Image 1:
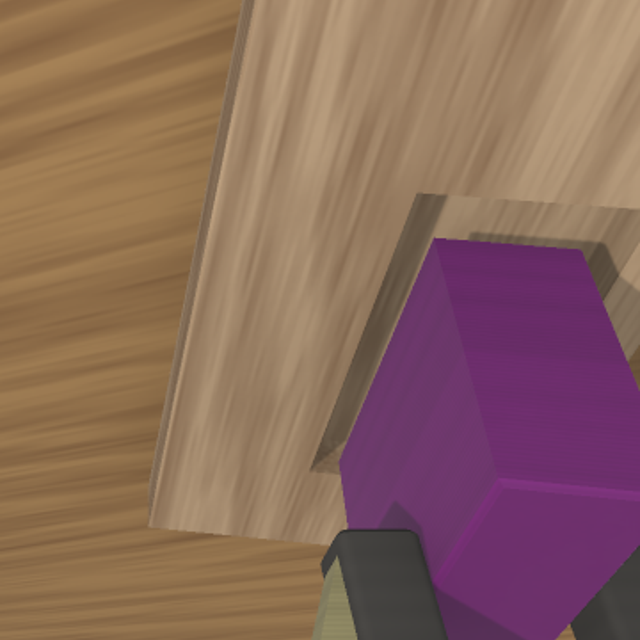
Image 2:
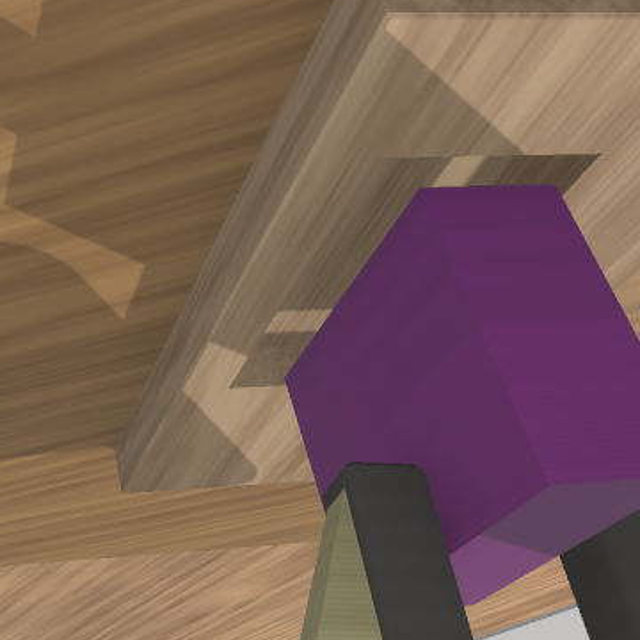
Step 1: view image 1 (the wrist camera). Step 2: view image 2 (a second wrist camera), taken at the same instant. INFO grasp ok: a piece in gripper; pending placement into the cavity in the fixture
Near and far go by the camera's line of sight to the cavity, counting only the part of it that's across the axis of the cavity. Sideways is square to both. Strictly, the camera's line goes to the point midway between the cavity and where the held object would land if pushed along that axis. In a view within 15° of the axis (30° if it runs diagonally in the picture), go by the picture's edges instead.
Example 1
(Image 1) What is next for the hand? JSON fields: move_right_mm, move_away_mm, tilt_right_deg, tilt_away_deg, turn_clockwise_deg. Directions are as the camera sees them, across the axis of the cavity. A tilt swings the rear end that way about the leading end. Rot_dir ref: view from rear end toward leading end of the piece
{"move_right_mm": 1.4, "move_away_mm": 0.2, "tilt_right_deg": 1, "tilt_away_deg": 0, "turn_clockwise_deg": 0}

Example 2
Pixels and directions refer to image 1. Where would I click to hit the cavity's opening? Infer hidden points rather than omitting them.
(457, 361)

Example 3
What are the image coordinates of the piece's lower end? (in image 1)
(443, 365)

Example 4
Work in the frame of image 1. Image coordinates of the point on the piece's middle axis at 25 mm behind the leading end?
(497, 585)

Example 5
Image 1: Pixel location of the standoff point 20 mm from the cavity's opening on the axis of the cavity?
(503, 529)

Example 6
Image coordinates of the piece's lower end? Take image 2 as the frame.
(400, 289)

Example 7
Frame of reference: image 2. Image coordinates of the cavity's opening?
(385, 289)

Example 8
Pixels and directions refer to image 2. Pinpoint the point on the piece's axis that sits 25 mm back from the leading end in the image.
(496, 531)

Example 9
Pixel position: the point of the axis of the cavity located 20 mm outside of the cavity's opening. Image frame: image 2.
(455, 476)

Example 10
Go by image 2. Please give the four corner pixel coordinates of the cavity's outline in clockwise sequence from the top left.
(376, 158), (601, 153), (392, 379), (228, 388)

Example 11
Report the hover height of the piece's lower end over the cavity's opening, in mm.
0.3 mm

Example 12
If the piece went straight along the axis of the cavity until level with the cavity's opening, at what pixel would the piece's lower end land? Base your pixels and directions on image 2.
(399, 286)

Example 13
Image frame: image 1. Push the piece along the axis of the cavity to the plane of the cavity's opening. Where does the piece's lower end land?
(443, 362)
